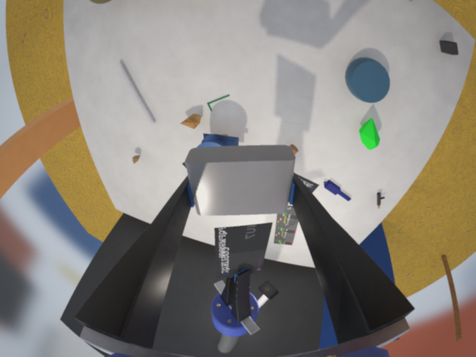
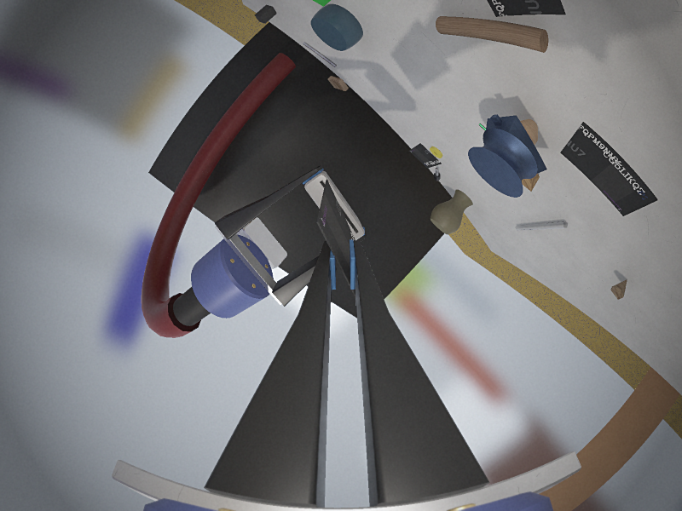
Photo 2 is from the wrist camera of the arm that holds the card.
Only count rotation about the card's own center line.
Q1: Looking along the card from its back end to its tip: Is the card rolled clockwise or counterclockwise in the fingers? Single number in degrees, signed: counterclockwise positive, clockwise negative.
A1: 22
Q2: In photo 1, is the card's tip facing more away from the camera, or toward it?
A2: Toward
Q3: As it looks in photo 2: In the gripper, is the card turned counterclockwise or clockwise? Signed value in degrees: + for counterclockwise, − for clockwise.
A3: 22
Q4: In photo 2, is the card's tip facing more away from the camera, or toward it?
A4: Away
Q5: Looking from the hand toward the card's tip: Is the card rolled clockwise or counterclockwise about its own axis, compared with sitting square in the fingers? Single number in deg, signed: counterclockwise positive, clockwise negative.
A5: 22
